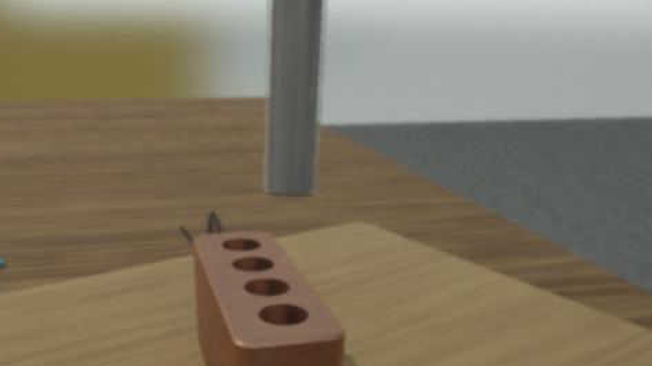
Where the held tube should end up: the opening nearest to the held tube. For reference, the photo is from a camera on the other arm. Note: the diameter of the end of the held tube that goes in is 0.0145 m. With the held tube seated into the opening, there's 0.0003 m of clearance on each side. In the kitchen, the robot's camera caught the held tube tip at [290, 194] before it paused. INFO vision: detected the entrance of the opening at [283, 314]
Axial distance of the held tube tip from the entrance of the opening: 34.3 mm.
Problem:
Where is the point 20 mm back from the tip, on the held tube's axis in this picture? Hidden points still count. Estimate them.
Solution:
[293, 114]
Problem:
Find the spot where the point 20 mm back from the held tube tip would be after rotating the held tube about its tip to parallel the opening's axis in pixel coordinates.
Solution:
[292, 115]
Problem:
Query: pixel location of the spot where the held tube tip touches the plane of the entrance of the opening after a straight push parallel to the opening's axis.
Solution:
[286, 309]
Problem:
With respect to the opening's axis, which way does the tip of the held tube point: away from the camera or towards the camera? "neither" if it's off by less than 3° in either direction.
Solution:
towards
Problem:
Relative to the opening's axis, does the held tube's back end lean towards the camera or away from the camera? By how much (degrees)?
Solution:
8° away
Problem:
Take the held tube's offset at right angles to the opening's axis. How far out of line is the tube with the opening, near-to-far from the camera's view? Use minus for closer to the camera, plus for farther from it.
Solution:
+3 mm
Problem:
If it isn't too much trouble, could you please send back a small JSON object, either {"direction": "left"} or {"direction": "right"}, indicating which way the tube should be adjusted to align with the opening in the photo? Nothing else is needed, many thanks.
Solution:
{"direction": "left"}
